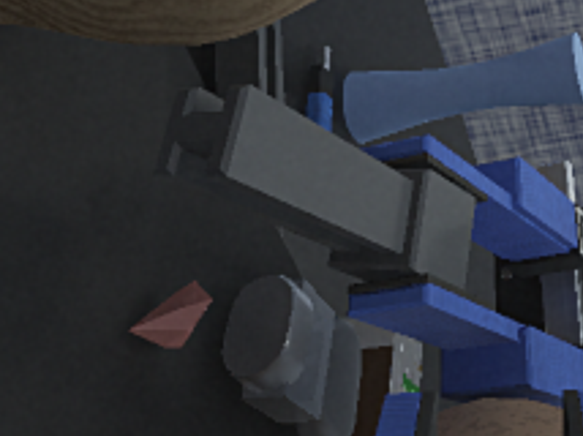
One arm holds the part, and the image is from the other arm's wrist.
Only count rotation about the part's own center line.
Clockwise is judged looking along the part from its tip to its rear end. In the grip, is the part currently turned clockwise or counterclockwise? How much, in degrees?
Clockwise, 10 deg
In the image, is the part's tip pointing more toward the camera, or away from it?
Toward
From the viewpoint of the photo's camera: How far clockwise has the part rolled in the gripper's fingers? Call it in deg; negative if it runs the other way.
+10
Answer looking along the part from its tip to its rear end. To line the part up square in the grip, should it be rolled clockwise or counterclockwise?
Counterclockwise
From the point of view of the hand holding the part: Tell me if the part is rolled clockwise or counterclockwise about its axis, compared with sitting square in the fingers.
Counterclockwise
